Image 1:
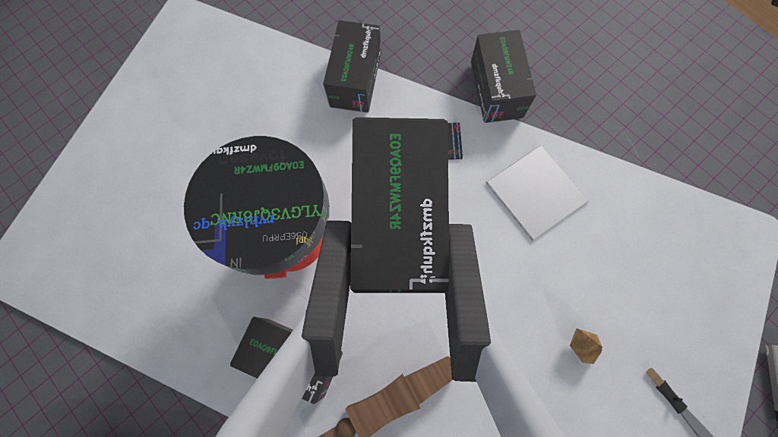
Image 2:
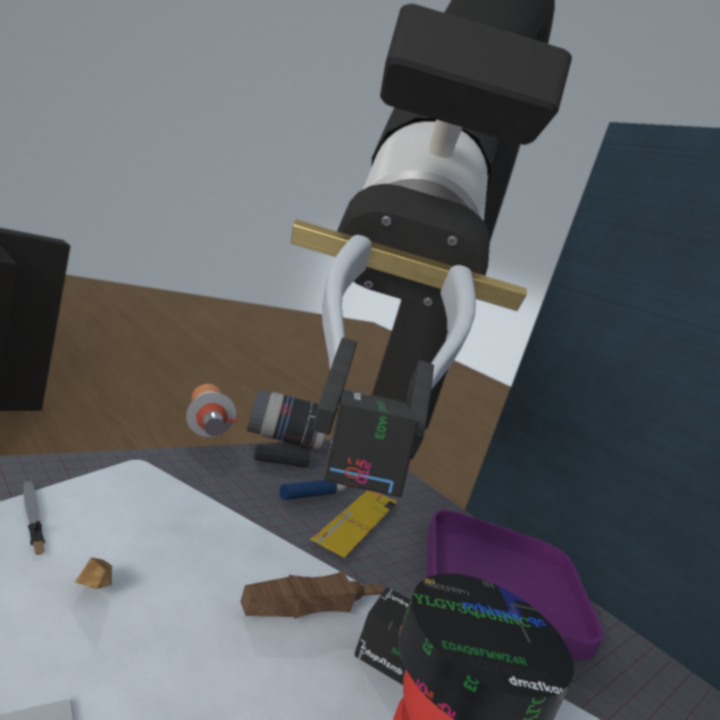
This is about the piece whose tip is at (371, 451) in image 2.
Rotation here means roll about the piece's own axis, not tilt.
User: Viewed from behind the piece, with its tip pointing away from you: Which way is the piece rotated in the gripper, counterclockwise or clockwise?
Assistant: Clockwise
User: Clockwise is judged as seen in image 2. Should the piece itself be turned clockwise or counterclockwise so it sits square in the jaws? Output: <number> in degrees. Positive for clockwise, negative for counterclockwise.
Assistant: +4
